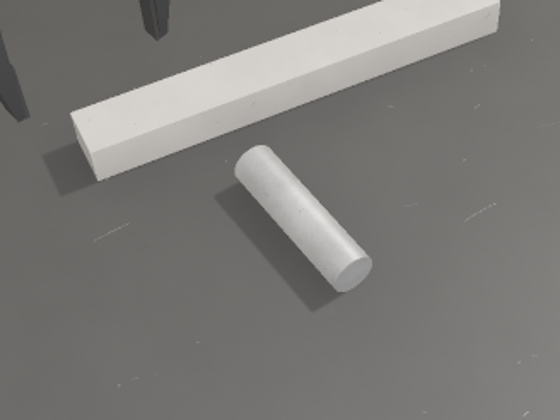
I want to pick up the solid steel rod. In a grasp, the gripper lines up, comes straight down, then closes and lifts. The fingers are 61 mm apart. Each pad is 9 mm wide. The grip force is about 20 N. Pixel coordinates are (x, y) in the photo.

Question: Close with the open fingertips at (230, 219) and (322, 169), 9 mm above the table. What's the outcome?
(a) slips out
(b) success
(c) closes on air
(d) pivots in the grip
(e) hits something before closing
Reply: b
